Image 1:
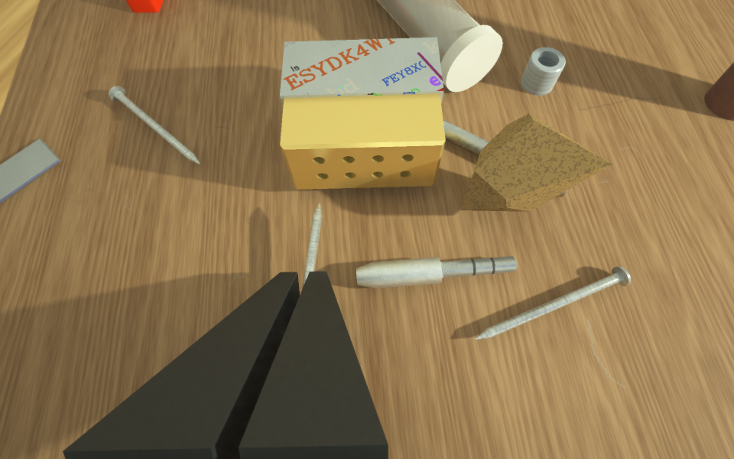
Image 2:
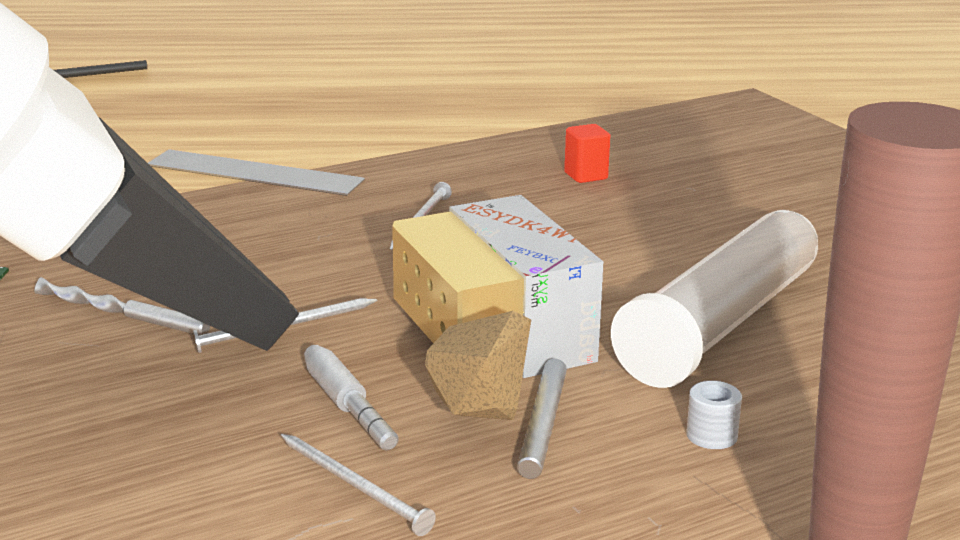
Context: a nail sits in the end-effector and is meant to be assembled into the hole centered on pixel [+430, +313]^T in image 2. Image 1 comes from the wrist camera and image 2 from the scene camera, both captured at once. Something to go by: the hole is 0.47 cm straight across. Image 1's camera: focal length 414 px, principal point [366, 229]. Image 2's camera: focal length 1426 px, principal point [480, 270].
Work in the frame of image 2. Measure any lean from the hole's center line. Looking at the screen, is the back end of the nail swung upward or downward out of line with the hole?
downward

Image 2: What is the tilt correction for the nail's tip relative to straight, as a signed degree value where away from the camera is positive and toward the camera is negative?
+9°

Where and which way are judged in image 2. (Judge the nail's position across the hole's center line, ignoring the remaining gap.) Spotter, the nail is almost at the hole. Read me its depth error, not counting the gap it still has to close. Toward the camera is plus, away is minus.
-22.7 mm

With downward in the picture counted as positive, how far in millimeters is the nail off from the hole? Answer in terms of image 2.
-8.2 mm
